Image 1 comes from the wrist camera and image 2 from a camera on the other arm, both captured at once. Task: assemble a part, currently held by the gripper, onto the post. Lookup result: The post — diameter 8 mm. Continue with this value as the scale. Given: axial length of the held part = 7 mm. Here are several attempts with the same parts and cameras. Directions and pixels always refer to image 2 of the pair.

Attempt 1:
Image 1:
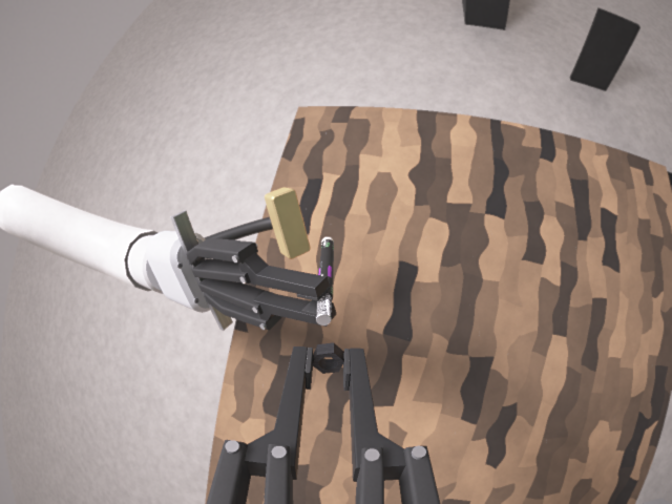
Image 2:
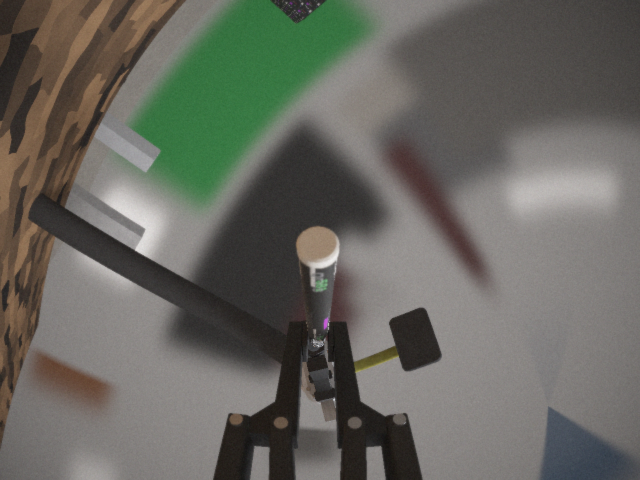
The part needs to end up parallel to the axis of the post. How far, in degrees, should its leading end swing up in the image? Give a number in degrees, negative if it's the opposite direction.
0
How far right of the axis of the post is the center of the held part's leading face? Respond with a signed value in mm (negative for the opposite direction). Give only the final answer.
-3
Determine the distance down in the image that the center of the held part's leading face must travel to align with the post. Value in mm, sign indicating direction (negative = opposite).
2
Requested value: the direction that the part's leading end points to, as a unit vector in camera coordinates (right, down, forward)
[0.00, -0.55, -0.84]

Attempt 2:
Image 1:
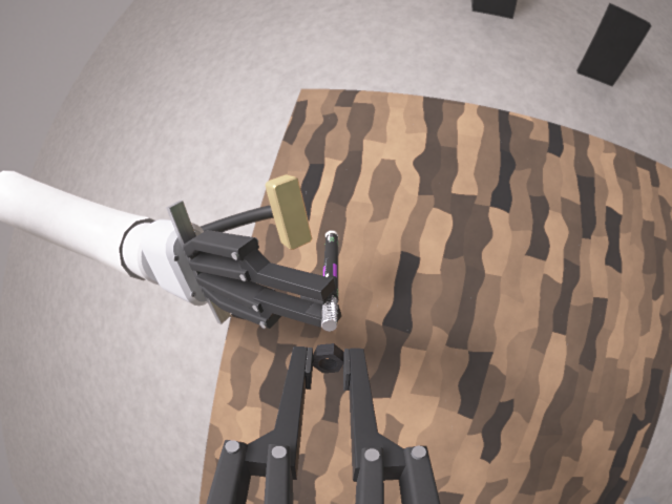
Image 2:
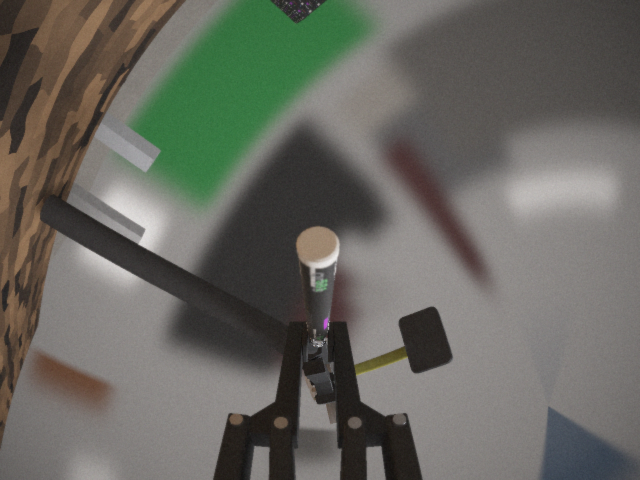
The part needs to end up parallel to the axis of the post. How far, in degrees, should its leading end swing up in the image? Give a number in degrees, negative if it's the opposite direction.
-1
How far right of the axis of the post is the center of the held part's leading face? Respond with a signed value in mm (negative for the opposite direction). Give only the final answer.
-4
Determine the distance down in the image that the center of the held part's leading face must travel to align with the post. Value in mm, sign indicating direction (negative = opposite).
-1
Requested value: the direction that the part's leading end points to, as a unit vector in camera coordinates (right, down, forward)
[0.00, -0.57, -0.82]

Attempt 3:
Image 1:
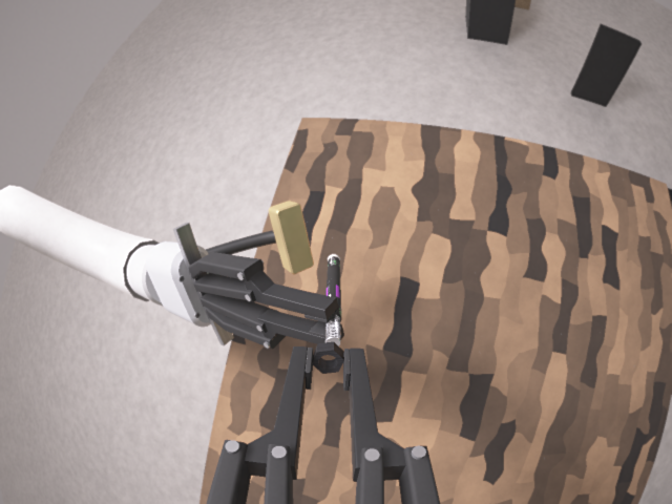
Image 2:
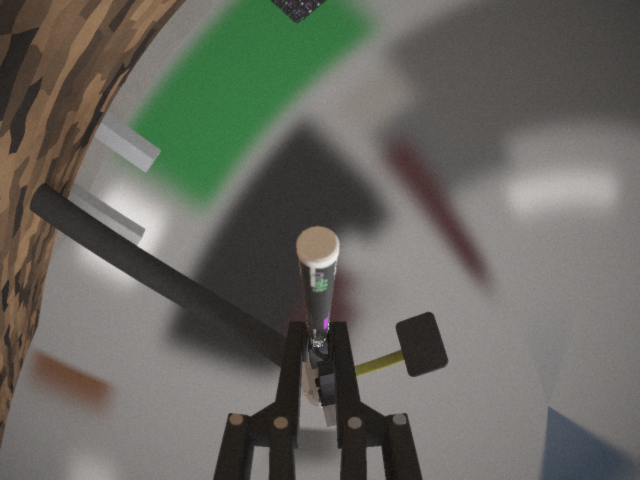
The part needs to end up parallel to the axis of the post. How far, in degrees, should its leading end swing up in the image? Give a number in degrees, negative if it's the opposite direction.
0
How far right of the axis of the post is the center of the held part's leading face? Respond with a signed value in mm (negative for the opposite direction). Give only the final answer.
4
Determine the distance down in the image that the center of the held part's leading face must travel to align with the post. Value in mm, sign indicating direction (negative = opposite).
-1
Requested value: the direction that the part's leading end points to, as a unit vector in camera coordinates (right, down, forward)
[-0.10, -0.54, -0.83]

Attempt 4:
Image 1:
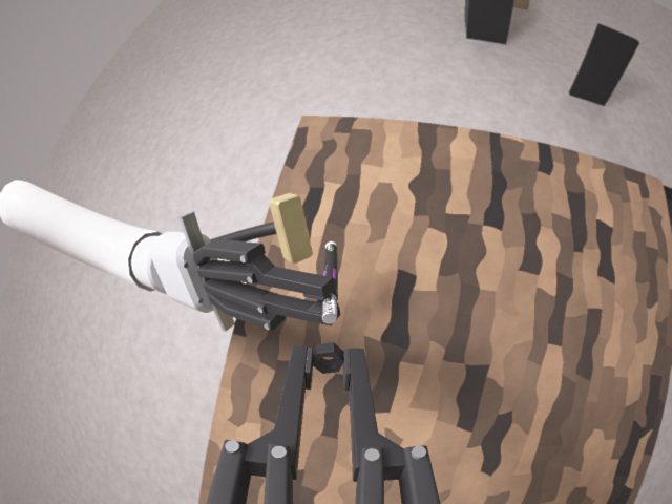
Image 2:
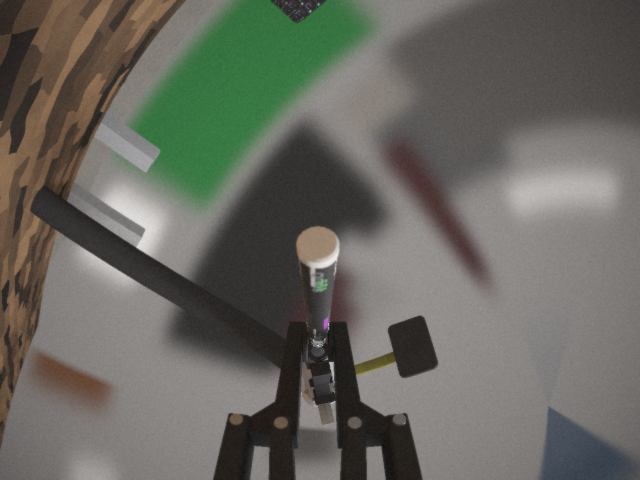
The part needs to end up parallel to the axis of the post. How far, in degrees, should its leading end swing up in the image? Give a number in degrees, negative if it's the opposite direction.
0
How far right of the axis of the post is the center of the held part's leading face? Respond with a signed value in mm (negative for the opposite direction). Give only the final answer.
0
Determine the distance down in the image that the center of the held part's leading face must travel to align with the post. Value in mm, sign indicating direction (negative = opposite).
0
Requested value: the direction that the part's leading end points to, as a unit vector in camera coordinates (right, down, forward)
[0.00, -0.55, -0.84]
